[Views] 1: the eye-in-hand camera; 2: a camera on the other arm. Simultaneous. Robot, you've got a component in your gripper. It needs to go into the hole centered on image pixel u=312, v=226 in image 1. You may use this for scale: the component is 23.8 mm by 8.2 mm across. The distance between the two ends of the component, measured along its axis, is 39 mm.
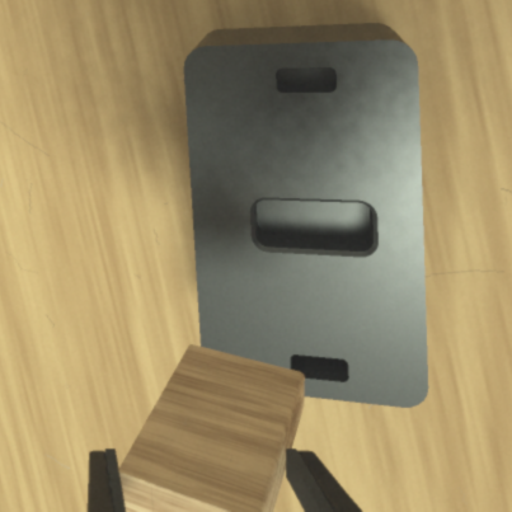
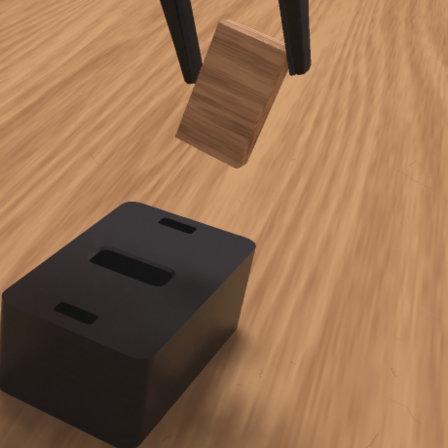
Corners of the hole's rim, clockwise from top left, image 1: (253, 200), (372, 204), (374, 254), (255, 247)
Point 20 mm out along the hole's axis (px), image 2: (138, 214)

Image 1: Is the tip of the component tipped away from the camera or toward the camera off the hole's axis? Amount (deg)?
Toward, 5°

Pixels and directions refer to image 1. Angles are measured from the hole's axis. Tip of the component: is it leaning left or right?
Right.

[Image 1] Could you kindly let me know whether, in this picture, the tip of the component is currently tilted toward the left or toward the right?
The tip is tilted toward the right.
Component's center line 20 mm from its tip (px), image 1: (217, 438)

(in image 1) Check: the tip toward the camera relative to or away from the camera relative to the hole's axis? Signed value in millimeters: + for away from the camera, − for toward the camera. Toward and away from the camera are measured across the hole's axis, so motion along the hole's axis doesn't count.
17
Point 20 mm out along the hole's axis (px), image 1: (314, 259)
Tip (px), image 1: (244, 375)
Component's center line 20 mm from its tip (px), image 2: (233, 94)
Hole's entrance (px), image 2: (131, 265)

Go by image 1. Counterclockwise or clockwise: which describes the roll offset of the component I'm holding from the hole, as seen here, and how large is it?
Clockwise, 4°.
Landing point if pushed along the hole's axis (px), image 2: (189, 260)
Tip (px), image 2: (210, 150)
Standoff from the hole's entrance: 42 mm
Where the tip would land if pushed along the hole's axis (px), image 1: (255, 285)

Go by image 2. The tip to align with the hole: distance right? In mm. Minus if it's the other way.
-20

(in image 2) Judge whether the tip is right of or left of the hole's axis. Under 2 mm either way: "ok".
Right
